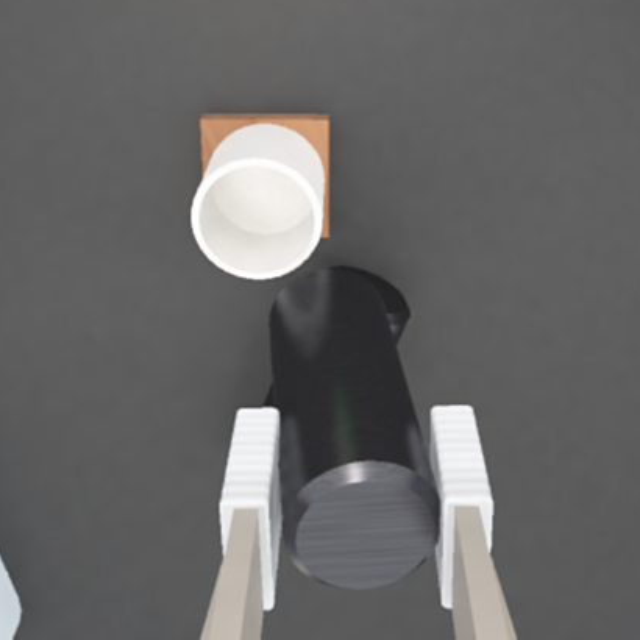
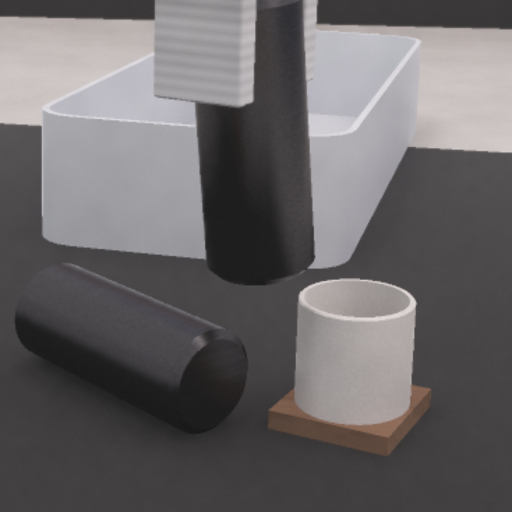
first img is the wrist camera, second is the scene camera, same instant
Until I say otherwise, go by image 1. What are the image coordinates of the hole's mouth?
x=256, y=220

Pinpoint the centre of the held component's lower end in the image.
x=327, y=316

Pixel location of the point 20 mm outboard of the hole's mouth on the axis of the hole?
x=248, y=257

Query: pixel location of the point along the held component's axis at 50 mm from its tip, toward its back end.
x=352, y=461

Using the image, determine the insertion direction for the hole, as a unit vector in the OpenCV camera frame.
[0.00, -0.35, 0.93]

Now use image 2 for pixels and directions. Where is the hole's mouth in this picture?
x=357, y=298

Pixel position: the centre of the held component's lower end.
x=261, y=266

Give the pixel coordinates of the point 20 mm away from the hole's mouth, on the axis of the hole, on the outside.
x=361, y=221

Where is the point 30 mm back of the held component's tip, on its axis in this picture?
x=254, y=149

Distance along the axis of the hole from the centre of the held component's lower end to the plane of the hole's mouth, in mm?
10 mm

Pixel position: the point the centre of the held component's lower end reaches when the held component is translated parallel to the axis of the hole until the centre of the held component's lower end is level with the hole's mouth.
x=260, y=304

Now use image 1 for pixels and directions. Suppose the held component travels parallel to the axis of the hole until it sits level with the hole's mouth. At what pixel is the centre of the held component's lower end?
x=327, y=296

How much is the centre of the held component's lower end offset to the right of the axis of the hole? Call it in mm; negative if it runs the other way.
19

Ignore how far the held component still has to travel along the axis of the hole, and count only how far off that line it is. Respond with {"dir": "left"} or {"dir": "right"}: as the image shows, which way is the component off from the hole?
{"dir": "right"}

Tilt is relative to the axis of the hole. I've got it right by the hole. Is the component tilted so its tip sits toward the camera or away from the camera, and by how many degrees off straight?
Tip toward the camera, 2°

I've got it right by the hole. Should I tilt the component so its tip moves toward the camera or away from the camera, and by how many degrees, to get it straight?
Tip away from the camera, 2°

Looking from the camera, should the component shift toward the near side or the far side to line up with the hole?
Near side

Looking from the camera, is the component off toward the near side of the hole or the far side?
Far side

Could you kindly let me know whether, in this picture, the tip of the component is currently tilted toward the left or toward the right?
The tip is tilted toward the left.

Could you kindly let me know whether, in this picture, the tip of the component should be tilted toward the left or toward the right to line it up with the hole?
The tip should be tilted toward the right.

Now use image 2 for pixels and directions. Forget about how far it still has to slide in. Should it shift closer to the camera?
No

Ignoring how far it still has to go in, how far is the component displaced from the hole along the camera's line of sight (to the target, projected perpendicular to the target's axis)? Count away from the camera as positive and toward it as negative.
-7 mm

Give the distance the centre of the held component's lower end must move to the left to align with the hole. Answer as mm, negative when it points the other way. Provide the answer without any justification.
-24

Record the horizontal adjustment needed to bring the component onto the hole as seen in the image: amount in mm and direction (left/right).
24 mm right
